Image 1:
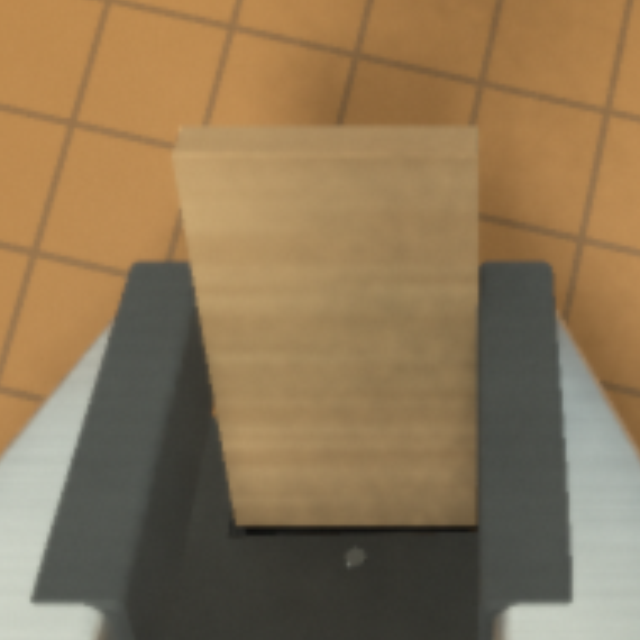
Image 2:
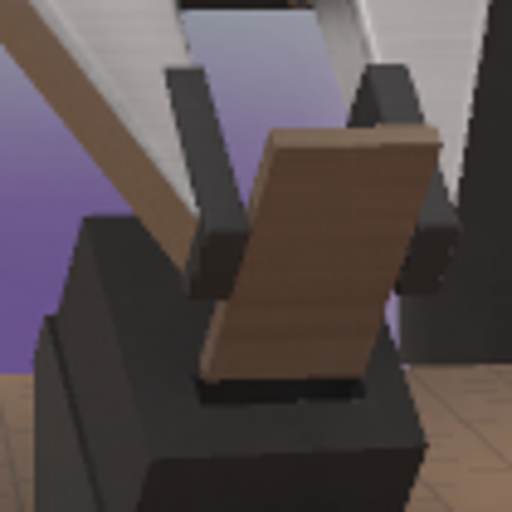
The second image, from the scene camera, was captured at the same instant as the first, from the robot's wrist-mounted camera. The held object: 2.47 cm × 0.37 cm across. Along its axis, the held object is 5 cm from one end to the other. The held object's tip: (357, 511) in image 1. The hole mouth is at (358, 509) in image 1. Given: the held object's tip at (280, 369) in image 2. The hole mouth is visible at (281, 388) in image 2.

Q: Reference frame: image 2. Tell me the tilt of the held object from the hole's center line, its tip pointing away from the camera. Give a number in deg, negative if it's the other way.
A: 0.0

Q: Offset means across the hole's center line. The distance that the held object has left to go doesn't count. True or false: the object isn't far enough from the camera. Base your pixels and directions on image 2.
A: False

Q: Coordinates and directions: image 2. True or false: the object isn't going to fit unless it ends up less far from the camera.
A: True

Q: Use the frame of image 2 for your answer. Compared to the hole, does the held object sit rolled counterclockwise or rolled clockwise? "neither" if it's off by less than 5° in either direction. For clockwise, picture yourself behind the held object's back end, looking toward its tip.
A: neither

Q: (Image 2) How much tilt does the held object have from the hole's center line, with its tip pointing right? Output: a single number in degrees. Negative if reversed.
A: 0.0

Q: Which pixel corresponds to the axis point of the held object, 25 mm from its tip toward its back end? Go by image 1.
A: (344, 349)

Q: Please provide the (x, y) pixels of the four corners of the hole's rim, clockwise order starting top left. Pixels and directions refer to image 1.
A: (238, 490), (480, 486), (482, 529), (231, 533)

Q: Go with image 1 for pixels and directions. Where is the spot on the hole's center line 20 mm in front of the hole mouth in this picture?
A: (348, 385)

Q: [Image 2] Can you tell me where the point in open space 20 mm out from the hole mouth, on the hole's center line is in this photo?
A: (310, 299)

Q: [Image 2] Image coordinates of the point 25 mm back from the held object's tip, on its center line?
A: (317, 257)

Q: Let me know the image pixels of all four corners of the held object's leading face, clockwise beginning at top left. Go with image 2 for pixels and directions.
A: (198, 362), (356, 358), (362, 377), (203, 381)

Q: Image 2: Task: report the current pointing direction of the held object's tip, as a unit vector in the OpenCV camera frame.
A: [-0.14, 0.67, 0.73]

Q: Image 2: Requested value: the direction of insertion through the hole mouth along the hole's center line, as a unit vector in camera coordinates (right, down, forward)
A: [-0.14, 0.67, 0.73]

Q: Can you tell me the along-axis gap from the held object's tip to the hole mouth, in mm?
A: 2

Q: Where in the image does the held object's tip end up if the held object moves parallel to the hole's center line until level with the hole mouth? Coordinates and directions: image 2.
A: (277, 379)

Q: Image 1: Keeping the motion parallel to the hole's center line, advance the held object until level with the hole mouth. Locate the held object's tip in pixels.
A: (358, 523)
